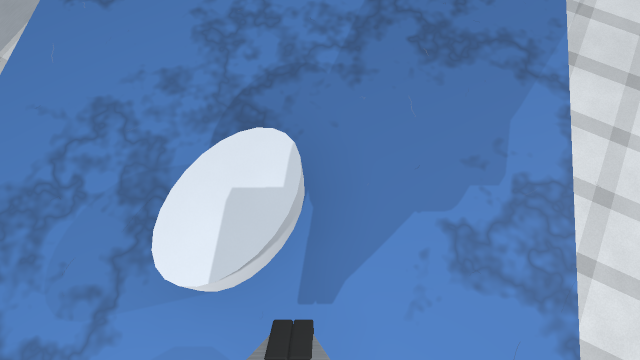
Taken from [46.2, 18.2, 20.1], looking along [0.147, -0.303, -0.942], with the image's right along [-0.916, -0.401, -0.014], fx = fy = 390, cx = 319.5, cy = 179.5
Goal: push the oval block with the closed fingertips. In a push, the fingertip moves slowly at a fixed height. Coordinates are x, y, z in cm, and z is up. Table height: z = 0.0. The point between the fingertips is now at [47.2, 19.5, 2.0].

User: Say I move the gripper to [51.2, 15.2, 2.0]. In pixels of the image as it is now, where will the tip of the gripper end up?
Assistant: [256, 213]

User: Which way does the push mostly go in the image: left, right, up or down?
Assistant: up

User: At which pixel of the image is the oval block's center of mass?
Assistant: [236, 210]

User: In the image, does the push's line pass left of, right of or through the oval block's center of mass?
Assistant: Right of it

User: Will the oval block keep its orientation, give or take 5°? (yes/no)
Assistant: no
